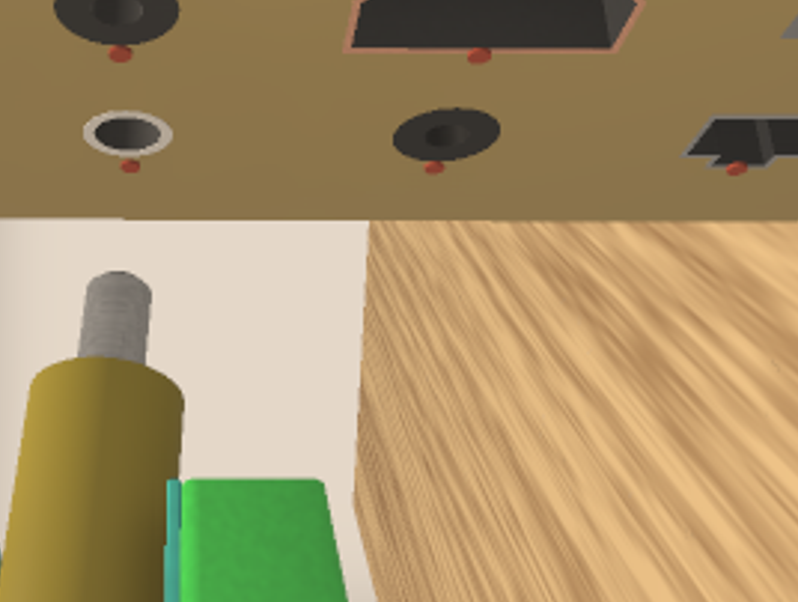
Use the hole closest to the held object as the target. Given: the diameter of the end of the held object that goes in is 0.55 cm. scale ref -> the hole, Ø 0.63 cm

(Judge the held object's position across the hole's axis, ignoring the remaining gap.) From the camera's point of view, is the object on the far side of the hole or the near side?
The near side

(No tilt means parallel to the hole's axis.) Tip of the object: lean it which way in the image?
Left

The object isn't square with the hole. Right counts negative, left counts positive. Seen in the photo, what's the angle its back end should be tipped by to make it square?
-4°

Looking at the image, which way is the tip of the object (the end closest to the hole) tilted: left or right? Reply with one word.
right

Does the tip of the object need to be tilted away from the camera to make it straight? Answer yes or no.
no

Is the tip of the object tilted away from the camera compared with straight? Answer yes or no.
yes

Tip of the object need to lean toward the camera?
Yes
